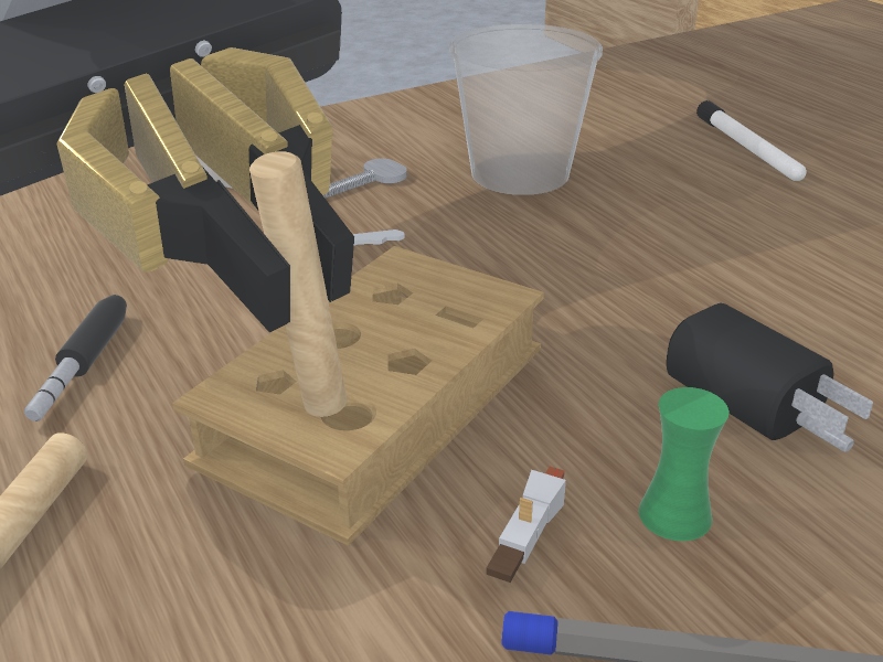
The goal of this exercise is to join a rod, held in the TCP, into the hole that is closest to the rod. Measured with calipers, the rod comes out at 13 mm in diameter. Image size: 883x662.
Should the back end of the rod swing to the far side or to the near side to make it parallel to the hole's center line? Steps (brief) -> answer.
If it were straight, the rod would be seen about 53° from end-on
It's seen about 49° from end-on
Its back end leans 53 - 49 = 4° to the near side, so its bottom points to the far side
So: far side

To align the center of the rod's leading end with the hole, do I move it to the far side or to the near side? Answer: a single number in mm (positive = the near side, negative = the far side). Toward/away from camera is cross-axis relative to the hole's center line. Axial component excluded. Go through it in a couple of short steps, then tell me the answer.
Bottom at (326,404), hole at (348,412)
Gap along the axis ≈ 0.7 mm
Pushed straight in, it lands at (326,406)
Its miss has a component of 8.3 px to the far side
Scale that way ≈ 2.05 px/mm
Offset = 8.3 / 2.05 = 4.0 mm
So: 4.0

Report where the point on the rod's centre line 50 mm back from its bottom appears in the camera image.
(296,266)
